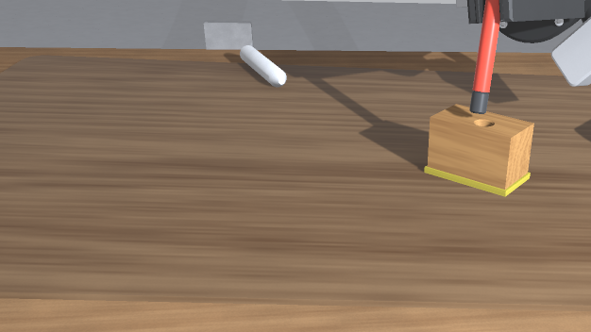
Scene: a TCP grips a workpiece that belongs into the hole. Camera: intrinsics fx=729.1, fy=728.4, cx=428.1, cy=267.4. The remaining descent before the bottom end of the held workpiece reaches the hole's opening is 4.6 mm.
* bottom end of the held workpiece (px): x=477, y=113
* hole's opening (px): x=484, y=122
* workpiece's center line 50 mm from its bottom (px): x=492, y=14
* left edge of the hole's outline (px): x=474, y=122
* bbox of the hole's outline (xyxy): [474, 119, 493, 126]
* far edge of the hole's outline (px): x=484, y=119
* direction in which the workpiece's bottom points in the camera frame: [-0.13, 0.95, 0.29]
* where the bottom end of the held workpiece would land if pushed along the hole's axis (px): x=476, y=121

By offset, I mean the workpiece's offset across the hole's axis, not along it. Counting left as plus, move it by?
-4.0 mm

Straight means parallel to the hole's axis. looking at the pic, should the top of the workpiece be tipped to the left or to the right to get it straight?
left

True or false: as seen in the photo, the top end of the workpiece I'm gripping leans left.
False

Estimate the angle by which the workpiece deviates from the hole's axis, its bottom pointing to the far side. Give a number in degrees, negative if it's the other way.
-14
